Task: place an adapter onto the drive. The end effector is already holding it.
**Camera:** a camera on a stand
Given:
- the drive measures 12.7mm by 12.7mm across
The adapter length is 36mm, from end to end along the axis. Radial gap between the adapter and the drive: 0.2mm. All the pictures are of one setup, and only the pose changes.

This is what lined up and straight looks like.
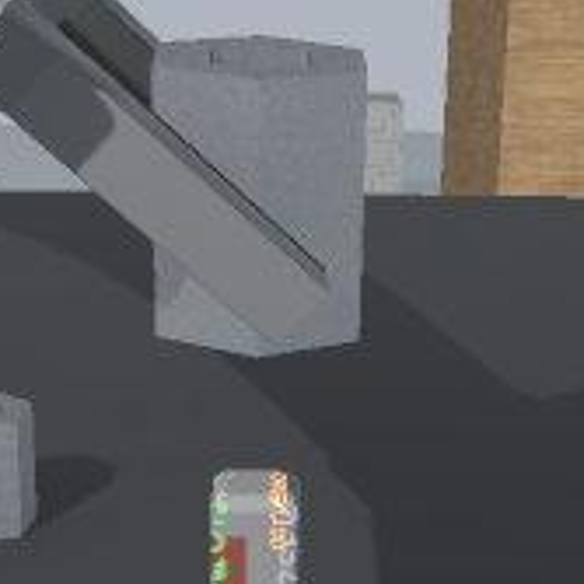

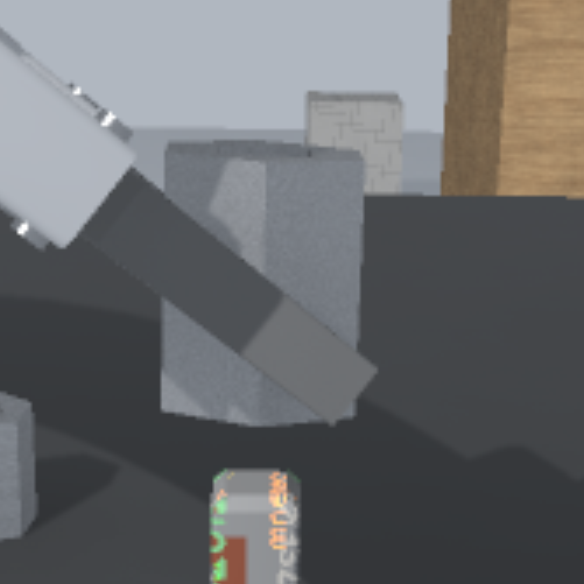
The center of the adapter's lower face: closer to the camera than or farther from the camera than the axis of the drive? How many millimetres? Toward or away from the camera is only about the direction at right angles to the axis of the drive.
Farther, 8.2 mm

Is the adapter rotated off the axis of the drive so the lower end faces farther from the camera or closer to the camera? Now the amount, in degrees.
Closer, 8°

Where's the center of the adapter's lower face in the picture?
(257, 402)

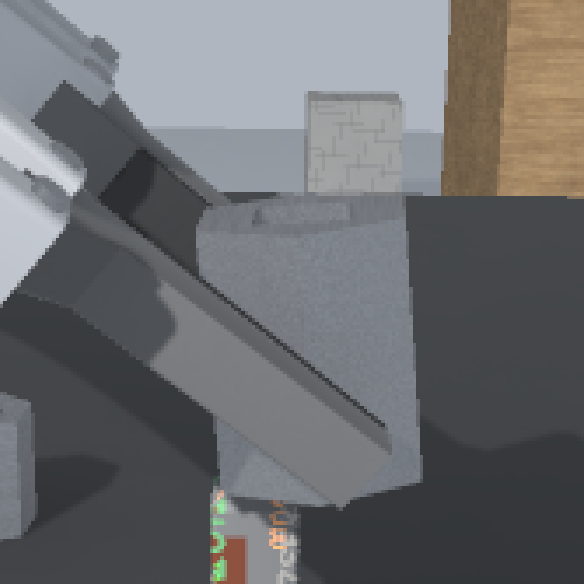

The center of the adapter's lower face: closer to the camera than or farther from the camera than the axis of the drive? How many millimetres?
Closer, 6.9 mm

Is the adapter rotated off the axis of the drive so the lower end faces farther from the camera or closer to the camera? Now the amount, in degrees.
Closer, 4°

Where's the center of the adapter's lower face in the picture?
(323, 470)

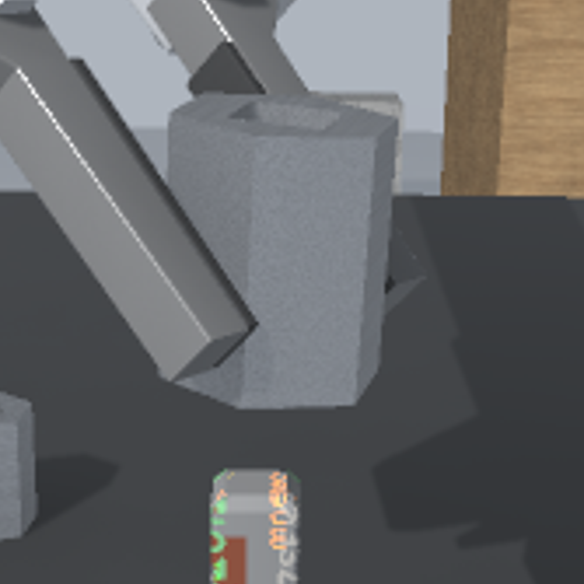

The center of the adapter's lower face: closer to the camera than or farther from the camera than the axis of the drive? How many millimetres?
Closer, 1.9 mm

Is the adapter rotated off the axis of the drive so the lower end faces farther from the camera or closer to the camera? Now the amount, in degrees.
Closer, 1°

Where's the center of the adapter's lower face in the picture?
(271, 375)

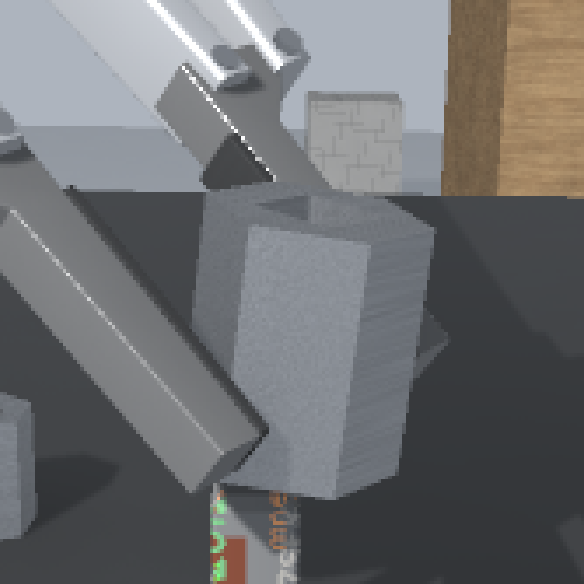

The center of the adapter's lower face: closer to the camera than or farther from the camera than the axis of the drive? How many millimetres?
Closer, 0.5 mm

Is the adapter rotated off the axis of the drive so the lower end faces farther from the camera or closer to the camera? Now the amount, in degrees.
Closer, 1°

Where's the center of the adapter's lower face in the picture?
(287, 457)

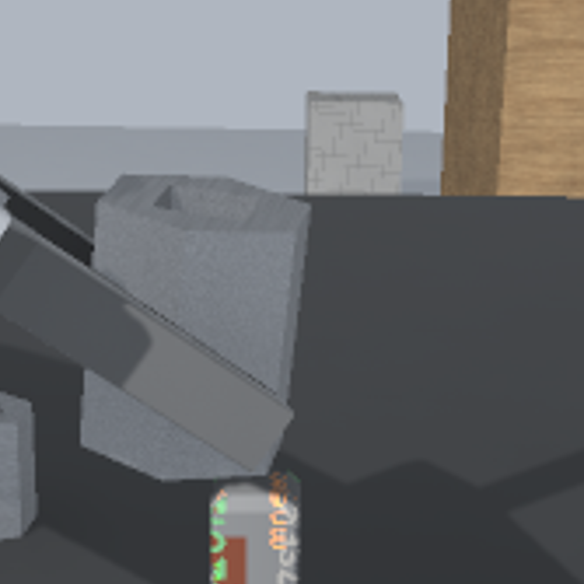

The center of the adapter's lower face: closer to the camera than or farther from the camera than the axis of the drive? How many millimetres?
Farther, 9.2 mm

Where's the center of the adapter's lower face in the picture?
(183, 441)

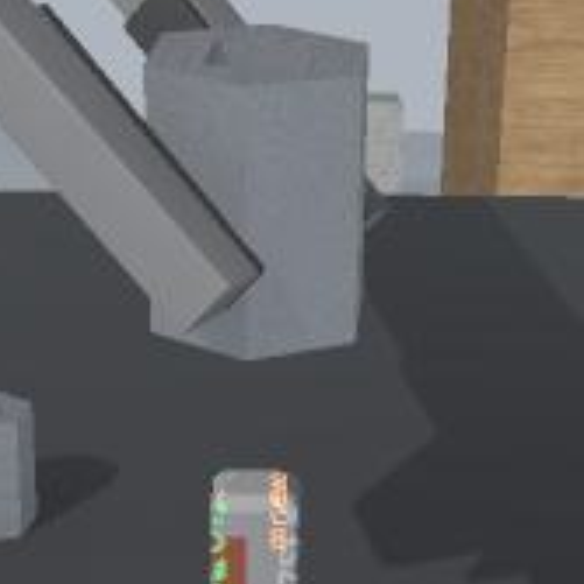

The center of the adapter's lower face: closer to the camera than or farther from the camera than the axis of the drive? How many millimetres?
Closer, 2.0 mm

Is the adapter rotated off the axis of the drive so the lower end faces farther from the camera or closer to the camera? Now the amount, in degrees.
Farther, 4°

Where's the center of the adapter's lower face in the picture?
(258, 316)

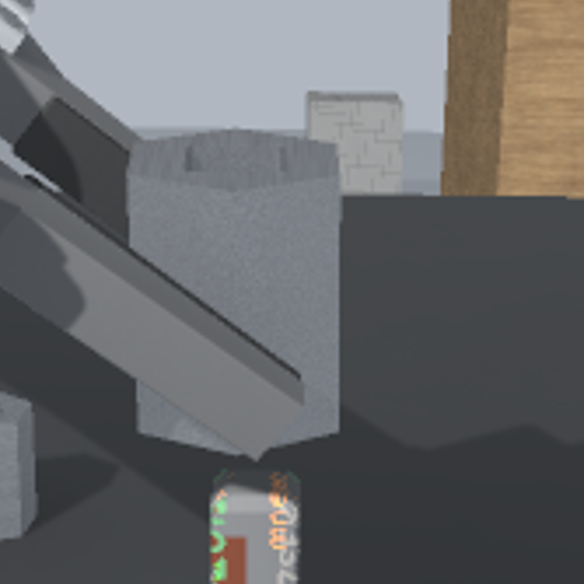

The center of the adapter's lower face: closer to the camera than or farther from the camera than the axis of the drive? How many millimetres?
Closer, 1.4 mm

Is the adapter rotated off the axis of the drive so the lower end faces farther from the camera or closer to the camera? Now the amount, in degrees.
Farther, 2°

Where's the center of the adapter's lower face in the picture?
(240, 411)
